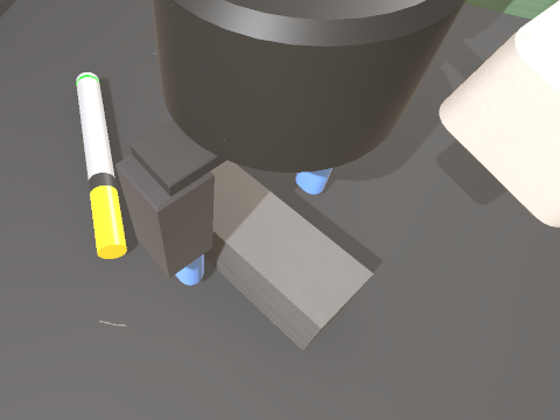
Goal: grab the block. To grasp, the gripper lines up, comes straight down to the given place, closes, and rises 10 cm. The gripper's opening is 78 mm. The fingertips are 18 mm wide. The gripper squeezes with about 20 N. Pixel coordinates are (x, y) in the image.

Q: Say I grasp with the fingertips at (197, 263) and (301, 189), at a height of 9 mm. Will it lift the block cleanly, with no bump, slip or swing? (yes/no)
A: yes
